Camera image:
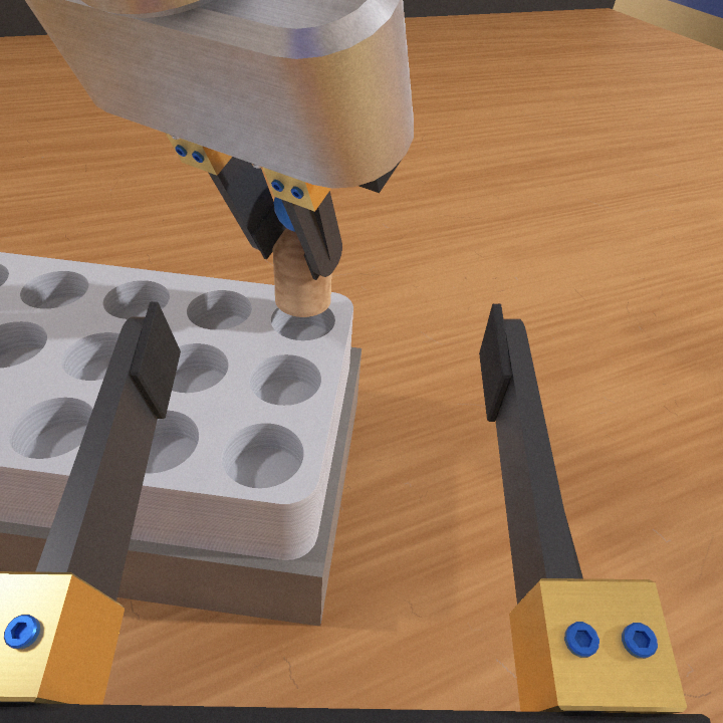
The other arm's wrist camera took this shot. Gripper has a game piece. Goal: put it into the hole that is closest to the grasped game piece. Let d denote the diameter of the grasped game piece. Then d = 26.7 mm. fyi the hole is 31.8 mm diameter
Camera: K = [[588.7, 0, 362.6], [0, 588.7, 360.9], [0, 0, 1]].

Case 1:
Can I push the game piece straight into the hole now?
Yes. It's lined up and straight, so push it straight in.

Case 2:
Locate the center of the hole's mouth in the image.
(303, 319)

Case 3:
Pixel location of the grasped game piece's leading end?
(303, 300)

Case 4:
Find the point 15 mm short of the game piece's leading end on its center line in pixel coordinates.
(302, 274)

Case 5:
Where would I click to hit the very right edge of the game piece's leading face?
(329, 300)

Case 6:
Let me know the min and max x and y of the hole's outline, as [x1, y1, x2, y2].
[271, 300, 335, 340]

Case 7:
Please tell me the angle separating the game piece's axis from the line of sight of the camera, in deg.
53

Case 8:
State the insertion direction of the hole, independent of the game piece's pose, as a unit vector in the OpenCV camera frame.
[-0.06, 0.73, 0.68]

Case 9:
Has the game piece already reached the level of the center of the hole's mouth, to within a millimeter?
no
